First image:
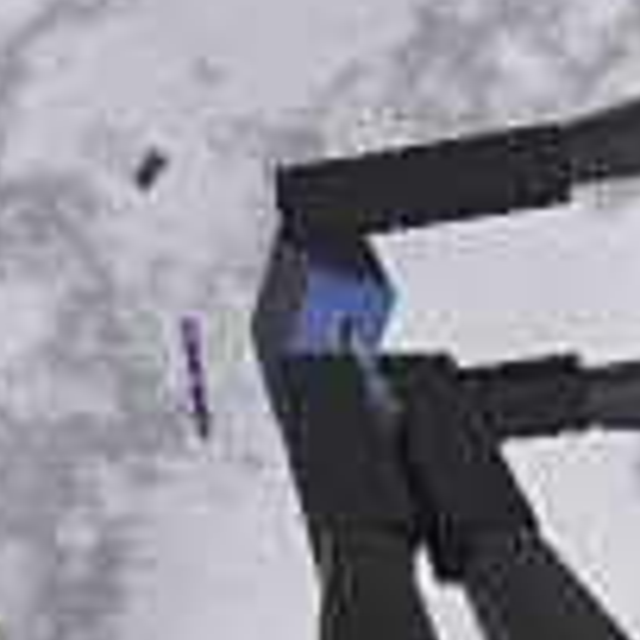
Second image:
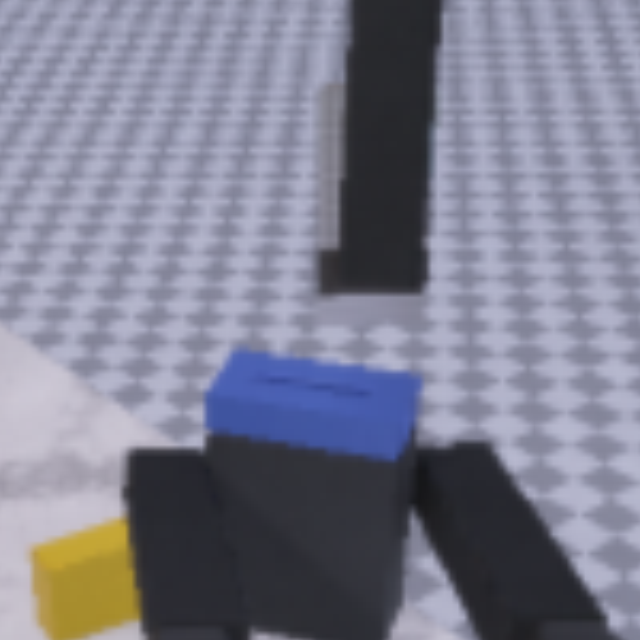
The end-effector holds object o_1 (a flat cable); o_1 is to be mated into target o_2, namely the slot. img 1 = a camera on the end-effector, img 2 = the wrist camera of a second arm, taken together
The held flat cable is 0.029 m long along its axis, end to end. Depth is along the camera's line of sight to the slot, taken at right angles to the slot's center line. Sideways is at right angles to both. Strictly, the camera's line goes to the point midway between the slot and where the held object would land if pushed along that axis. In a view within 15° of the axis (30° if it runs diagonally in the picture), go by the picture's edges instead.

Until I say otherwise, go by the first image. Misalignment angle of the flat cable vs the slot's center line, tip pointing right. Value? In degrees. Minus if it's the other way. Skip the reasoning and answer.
-5

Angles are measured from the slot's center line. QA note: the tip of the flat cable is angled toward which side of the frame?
Left

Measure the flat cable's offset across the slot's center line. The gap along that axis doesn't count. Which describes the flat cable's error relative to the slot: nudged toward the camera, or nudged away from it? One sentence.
It's nudged toward the camera.

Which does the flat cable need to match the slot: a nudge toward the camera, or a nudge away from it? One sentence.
It needs a nudge away from the camera.

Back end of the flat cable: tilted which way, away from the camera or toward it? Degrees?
Away from the camera, 4°

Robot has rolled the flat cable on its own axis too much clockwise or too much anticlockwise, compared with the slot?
anticlockwise

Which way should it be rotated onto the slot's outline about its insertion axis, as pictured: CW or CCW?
CW
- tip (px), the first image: (333,344)
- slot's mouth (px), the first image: (334,361)
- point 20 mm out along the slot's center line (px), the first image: (357,429)
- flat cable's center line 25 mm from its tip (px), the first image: (385,437)
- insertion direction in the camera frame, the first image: [-0.02, -0.46, 0.89]
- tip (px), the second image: (370,323)
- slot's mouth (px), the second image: (313,384)
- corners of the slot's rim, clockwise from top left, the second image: (260,372), (371,388), (368,395), (256,379)
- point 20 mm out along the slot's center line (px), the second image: (319,225)
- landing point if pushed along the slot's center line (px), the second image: (366,378)
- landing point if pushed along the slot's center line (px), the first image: (325,322)
